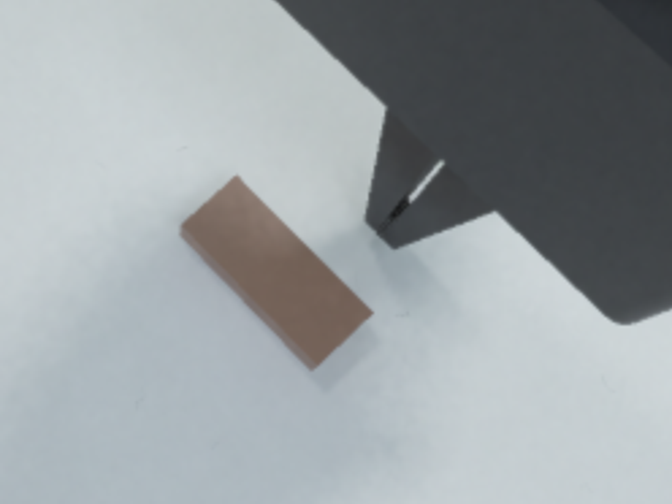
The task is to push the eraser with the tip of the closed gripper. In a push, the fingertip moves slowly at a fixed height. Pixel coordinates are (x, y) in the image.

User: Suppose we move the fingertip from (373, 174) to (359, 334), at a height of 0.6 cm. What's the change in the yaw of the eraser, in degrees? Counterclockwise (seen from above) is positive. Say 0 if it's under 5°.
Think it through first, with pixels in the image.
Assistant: In the image, it goes mostly down.
The center of mass is at (273, 273).
The push's line passes right of the center of mass.
Pushing down, right of the center of mass, turns it clockwise.
Answer: -16
